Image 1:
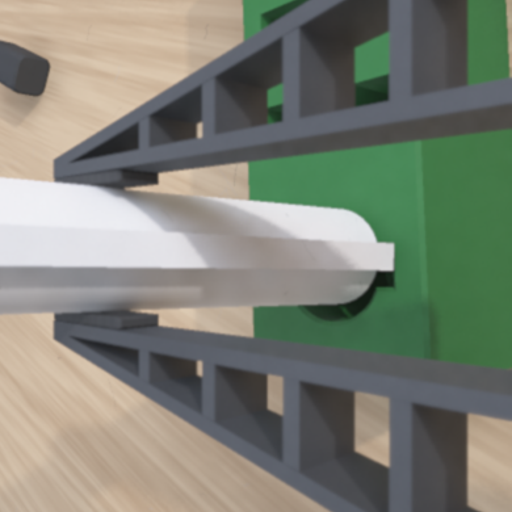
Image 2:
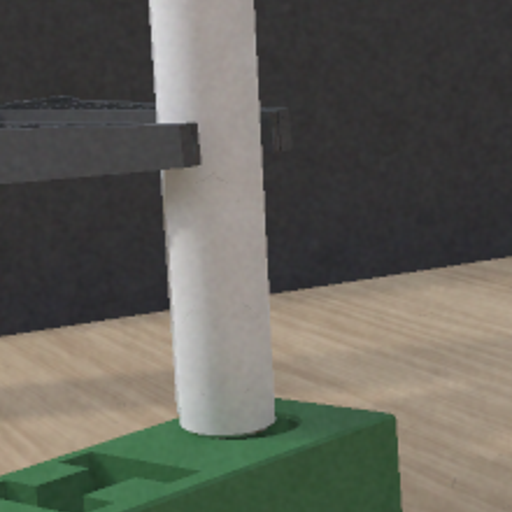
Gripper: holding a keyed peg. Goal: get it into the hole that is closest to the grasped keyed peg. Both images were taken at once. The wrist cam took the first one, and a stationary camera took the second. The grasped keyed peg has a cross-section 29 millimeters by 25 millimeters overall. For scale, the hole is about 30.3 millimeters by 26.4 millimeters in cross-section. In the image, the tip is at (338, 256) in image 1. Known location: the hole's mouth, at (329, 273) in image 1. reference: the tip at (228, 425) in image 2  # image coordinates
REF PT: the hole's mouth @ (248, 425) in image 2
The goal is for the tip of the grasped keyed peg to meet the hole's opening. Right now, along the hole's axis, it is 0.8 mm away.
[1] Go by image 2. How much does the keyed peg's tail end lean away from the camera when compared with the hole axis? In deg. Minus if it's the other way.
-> -3

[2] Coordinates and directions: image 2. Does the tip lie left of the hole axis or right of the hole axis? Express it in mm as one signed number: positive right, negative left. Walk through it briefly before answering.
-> Tip at (228, 425), hole at (248, 425)
Gap along the axis ≈ 0.8 mm
Pushed straight in, it lands at (228, 428)
Its miss has a component of 20.3 px left
Scale that way ≈ 3.79 px/mm
Offset = 20.3 / 3.79 = 5.4 mm
Final answer: -5.4

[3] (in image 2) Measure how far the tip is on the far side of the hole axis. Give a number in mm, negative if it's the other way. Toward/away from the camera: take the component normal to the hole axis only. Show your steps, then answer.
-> Image 2: tip at (228, 425), hole at (248, 425)
Image 1: tip at (338, 256), hole at (329, 273)
Let g be the gap along the axis, d the offset away from image 2's camera, and s the offset to the right in image 2
s ≈ -5.4 mm
In image 2 it looks 0.6 mm out along the axis: 0.97 g + 0.25 d = 0.6
In image 1 it looks -2.2 mm out along the axis: 0.55 g - 0.58 d + 0.59 s = -2.2
Solving: g = 0.8 mm, d = -0.9 mm
Final answer: -0.9

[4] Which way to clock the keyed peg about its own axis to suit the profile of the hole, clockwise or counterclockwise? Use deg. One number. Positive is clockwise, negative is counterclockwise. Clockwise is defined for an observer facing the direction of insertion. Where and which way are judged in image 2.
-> -3

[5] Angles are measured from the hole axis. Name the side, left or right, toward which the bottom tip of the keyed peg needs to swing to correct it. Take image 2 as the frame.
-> right

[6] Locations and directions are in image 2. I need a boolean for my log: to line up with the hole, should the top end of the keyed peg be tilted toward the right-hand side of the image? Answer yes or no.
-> no
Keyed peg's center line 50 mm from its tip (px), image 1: (196, 252)
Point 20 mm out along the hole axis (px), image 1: (283, 274)
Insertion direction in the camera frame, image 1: [0.81, 0.01, 0.59]
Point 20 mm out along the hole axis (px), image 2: (242, 351)
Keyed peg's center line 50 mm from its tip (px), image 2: (217, 238)
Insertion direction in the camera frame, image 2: [0.08, 0.97, 0.24]
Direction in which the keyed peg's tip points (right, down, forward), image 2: [0.06, 0.95, 0.29]
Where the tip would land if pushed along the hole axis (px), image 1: (339, 256)
